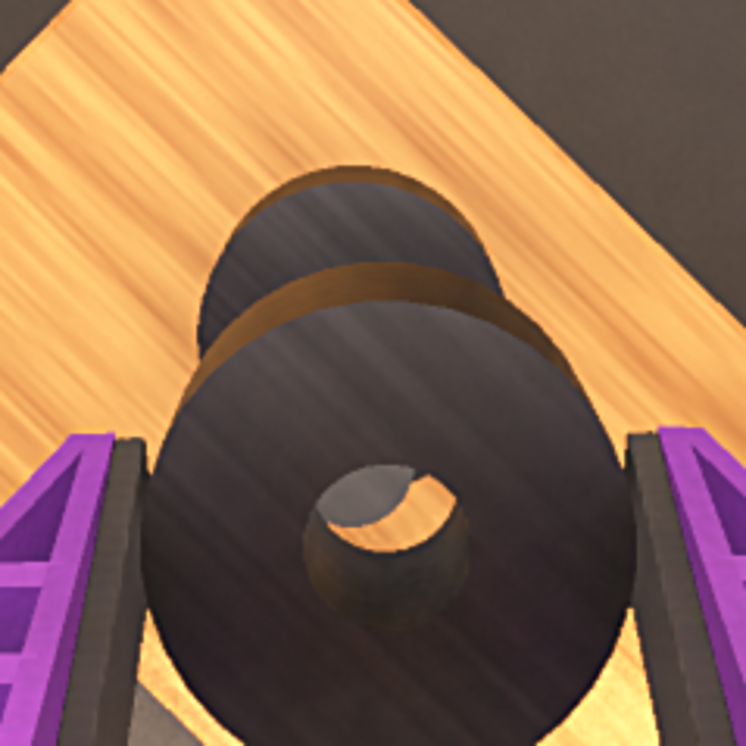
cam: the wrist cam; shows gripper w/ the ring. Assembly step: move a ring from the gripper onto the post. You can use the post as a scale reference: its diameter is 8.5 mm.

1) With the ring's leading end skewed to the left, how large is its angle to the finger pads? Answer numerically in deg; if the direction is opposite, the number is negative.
0
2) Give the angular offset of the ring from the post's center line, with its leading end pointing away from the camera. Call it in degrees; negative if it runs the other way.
0
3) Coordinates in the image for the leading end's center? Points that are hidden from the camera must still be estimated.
(384, 478)
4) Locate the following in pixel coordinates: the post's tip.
(350, 464)
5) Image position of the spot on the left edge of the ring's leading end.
(167, 478)
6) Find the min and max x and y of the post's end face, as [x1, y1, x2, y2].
[287, 402, 413, 527]
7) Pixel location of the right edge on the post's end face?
(414, 464)
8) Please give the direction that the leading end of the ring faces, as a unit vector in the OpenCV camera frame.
[0.02, -0.03, 1.00]
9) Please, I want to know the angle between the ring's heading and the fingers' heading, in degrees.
26 degrees
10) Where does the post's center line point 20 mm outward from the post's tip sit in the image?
(347, 589)
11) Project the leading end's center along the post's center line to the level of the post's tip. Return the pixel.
(383, 459)
